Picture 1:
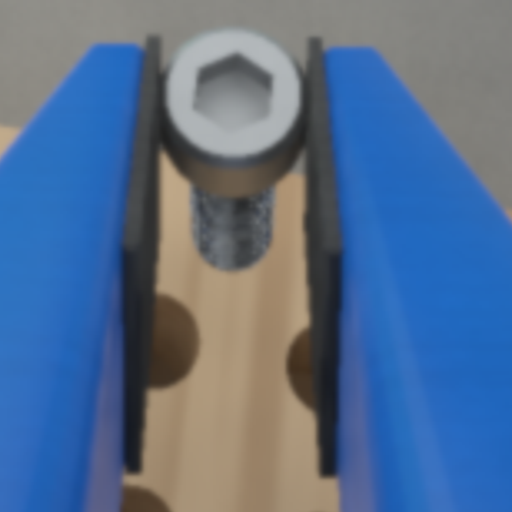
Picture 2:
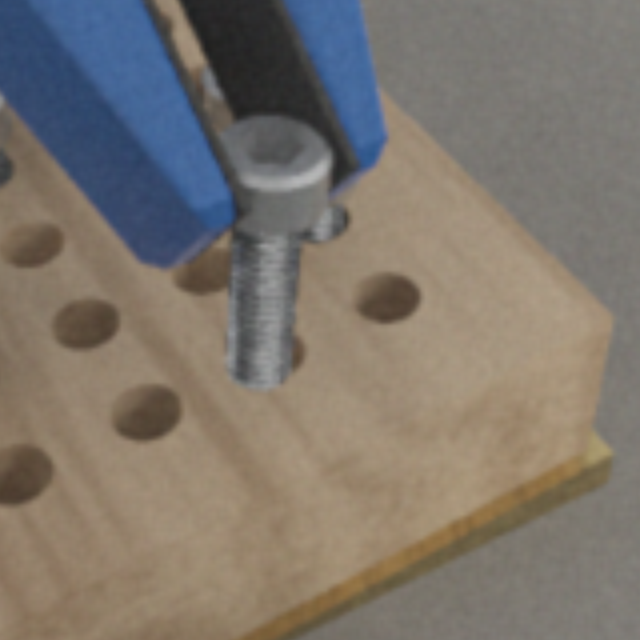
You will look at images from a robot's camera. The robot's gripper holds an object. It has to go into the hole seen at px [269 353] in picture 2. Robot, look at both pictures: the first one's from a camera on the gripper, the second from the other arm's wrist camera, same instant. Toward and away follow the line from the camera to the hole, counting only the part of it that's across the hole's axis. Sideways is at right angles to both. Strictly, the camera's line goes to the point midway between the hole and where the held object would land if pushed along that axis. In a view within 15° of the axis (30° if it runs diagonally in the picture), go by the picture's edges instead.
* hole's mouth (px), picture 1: (153, 340)
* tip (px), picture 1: (232, 233)
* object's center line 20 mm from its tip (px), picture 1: (233, 117)
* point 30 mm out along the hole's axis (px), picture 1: (211, 182)
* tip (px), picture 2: (258, 369)
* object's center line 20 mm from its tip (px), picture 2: (269, 186)
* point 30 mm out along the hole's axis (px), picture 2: (243, 102)
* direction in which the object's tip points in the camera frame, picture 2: [-0.07, 0.67, 0.73]
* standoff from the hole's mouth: 7 mm
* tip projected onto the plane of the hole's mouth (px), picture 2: (263, 414)
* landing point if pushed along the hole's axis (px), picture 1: (219, 264)
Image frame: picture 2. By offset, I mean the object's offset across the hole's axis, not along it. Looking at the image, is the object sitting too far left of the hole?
Yes
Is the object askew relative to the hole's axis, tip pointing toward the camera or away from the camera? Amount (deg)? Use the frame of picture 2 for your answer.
toward, 4°
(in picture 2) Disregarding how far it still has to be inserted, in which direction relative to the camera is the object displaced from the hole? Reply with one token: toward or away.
toward
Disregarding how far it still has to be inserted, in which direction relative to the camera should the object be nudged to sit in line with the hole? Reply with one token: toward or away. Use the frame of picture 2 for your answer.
away
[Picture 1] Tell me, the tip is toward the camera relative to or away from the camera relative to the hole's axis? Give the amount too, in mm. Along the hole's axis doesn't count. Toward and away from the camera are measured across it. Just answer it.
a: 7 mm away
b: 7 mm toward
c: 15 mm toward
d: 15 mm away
a
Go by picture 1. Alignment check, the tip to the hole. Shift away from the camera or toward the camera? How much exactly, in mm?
toward, 7 mm
